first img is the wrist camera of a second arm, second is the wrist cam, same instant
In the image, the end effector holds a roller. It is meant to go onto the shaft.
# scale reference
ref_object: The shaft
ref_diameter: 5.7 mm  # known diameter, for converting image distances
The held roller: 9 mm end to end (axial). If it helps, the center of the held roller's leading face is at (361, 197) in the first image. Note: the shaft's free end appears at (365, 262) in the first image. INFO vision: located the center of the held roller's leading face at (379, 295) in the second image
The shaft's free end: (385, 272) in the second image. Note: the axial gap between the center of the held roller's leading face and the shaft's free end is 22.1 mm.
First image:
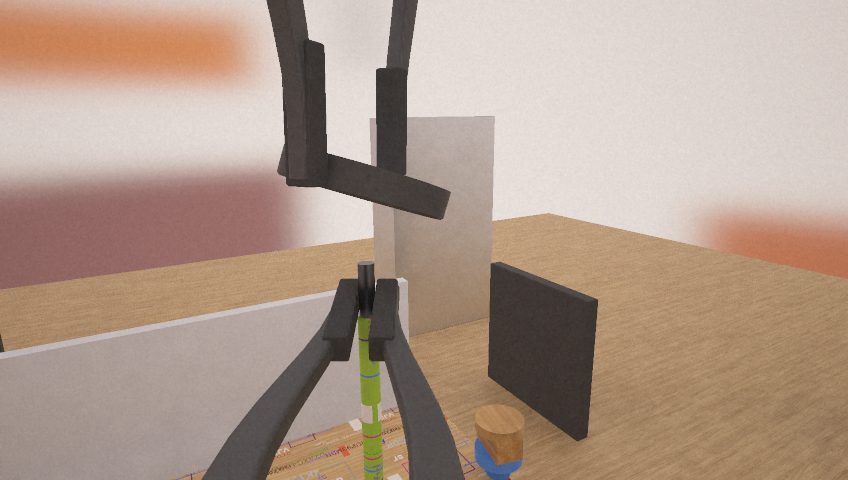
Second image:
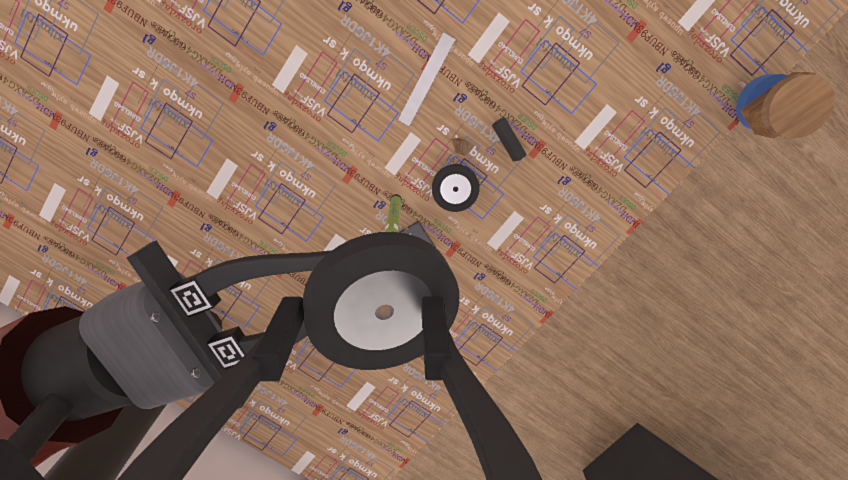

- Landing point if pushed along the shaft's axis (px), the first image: (363, 263)

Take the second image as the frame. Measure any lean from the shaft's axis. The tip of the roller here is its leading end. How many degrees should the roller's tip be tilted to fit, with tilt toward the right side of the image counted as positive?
15°

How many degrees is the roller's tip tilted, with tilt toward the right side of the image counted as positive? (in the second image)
-15°
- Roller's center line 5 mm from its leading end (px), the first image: (365, 182)
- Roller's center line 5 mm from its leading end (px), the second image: (382, 304)

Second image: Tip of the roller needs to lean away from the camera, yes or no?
Yes

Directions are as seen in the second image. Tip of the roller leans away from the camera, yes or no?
No
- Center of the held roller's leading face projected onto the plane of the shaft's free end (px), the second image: (383, 272)
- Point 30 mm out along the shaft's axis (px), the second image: (381, 306)
